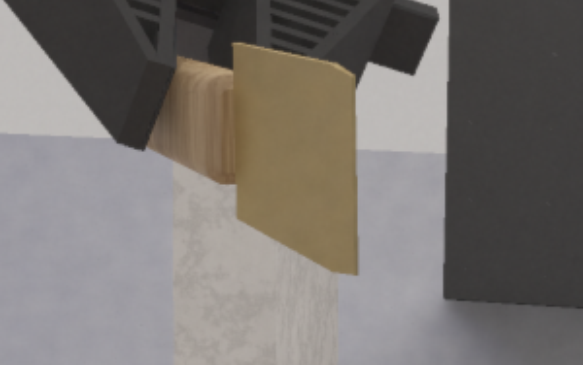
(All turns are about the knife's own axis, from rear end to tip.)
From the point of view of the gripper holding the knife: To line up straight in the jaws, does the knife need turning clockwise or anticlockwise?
anticlockwise

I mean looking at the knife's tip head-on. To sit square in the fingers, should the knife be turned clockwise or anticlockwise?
clockwise
